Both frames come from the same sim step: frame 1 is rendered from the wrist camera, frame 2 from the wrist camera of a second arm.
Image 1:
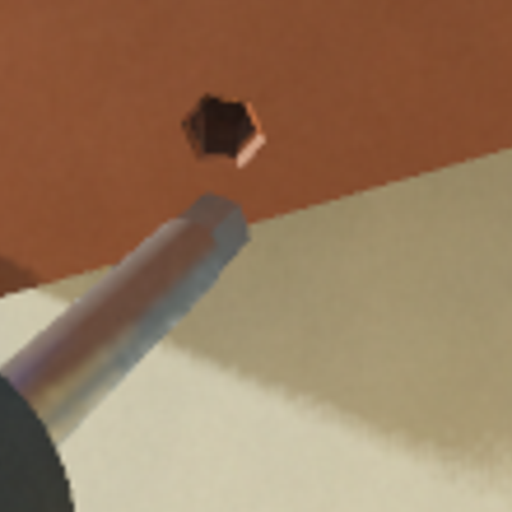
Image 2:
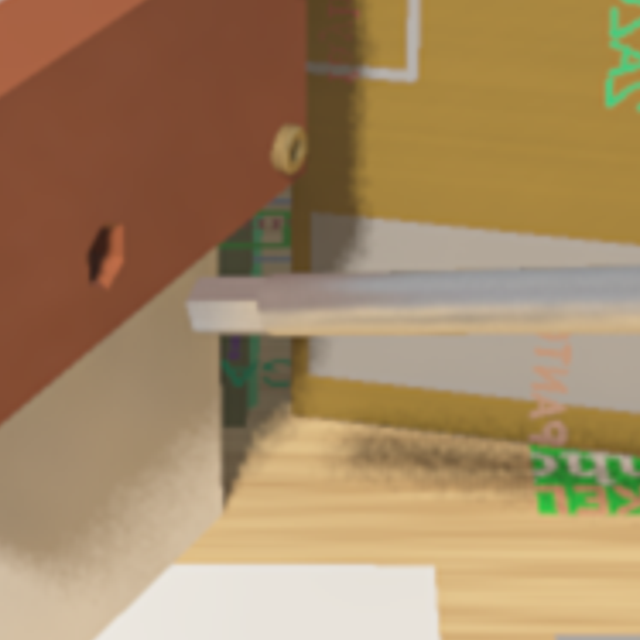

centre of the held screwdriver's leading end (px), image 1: (218, 226)
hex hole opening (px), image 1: (222, 131)
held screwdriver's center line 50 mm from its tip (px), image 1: (11, 423)
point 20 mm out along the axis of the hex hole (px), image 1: (213, 245)
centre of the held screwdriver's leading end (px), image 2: (202, 306)
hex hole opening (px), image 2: (105, 255)
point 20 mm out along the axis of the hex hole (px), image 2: (272, 297)
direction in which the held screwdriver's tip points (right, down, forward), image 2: [-0.76, -0.03, 0.65]
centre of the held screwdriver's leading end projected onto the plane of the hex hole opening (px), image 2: (102, 280)
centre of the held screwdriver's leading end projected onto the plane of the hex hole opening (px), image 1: (223, 157)
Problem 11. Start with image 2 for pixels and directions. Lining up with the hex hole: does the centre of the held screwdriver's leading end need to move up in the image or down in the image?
up
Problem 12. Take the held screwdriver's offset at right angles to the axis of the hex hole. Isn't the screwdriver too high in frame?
No
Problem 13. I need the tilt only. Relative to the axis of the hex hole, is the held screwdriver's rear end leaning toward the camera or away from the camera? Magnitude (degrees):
toward, 16°
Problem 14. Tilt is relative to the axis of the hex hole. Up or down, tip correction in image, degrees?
Up 12°
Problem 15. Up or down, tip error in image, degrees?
Down 12°
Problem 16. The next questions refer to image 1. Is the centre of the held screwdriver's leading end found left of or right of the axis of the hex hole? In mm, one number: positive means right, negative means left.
0.3
